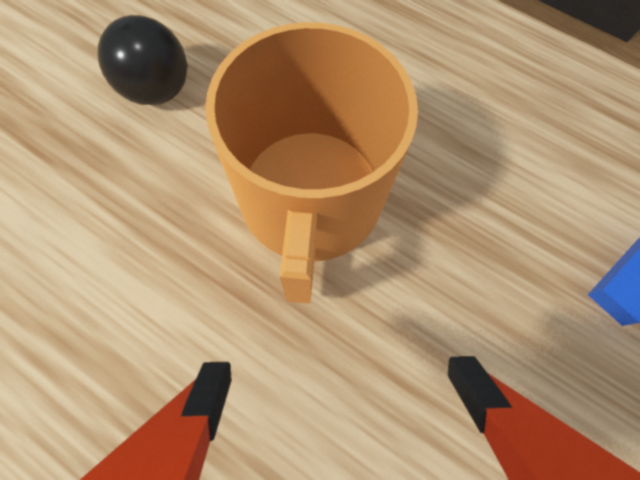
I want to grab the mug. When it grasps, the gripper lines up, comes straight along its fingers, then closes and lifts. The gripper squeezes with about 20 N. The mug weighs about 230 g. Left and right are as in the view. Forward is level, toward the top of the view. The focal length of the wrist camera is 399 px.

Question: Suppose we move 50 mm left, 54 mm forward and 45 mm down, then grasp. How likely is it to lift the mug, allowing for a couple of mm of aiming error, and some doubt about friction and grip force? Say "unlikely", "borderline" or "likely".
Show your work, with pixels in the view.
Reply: Open fingertips: [150, 250] and [299, 248]
Their height above the table: 41 mm
Way in: a finger hits the mug at [306, 272].
Answer: unlikely

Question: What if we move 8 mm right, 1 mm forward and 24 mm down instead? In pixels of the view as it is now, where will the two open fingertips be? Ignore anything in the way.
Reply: [265, 369] and [448, 365]

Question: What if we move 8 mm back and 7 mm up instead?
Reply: [225, 400] and [458, 394]
